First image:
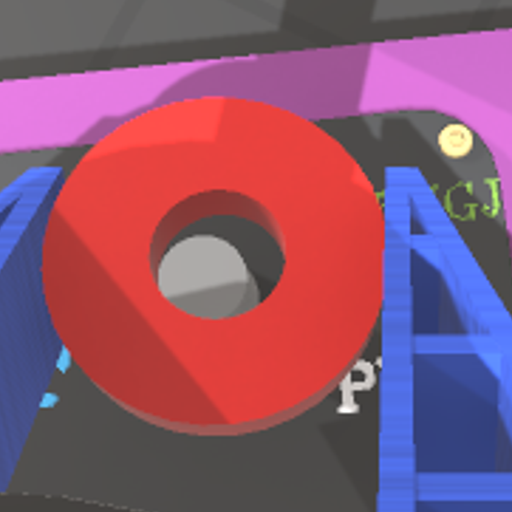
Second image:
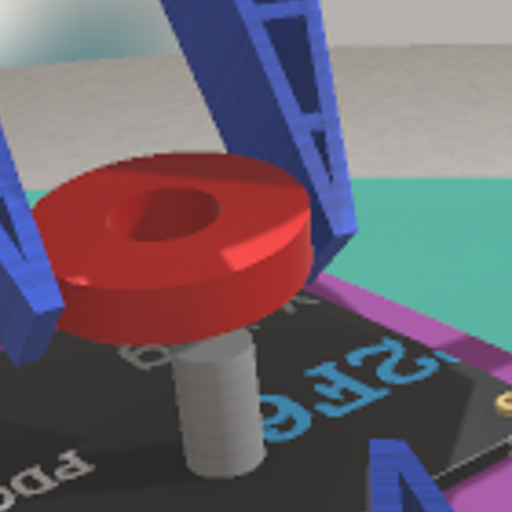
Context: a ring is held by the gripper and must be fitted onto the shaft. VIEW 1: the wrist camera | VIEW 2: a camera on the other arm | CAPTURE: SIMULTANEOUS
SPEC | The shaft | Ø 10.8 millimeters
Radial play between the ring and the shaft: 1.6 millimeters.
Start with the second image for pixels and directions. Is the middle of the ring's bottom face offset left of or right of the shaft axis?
Left
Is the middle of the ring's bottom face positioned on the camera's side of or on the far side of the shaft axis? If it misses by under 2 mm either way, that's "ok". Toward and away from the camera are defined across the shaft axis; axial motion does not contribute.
ok
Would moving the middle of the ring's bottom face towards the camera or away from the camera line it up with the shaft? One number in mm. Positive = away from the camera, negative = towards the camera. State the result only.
0.4
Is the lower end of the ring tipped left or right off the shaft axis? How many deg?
0°
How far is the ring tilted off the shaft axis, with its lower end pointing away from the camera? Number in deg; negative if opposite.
8
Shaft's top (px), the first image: (202, 279)
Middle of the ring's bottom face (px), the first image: (222, 274)
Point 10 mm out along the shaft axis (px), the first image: (190, 265)
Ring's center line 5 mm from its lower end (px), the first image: (219, 261)
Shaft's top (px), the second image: (211, 343)
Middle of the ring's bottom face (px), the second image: (170, 268)
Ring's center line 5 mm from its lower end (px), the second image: (165, 233)
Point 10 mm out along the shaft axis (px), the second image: (202, 272)
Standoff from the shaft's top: 11.3 mm
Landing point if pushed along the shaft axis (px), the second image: (181, 348)
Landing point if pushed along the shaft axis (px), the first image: (233, 289)
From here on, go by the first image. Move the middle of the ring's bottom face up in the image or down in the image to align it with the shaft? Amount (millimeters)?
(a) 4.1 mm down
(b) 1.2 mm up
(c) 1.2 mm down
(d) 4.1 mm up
b
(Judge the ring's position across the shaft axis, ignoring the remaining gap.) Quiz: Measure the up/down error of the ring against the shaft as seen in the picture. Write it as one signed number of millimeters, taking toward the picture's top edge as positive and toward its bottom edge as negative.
-1.2 mm
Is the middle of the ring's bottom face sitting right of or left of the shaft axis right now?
Right
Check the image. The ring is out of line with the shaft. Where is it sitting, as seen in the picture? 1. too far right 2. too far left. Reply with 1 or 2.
1
